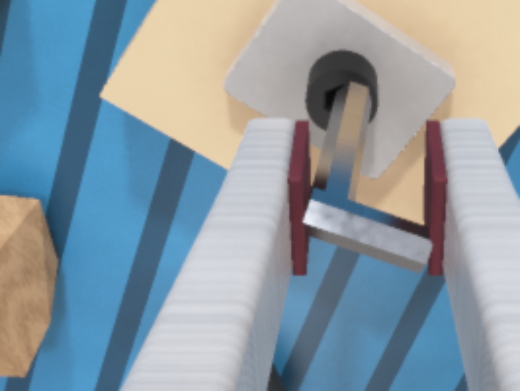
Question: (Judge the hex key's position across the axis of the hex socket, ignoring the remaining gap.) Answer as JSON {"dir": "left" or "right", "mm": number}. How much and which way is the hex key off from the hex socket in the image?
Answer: {"dir": "right", "mm": 2.7}
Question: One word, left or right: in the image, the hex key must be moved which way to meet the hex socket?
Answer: left
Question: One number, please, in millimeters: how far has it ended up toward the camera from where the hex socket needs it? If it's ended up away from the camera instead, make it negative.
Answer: +4.2 mm
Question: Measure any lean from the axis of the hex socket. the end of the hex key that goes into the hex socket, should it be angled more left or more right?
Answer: left
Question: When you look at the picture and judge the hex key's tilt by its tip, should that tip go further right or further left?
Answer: The tip should go further left.
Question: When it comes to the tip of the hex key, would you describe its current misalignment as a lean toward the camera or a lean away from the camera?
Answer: Away
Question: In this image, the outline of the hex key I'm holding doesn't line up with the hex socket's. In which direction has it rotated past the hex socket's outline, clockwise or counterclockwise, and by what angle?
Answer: Counterclockwise, 16°.
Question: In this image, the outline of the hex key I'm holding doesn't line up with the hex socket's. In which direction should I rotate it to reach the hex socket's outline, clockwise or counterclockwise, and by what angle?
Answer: Clockwise, 16°.
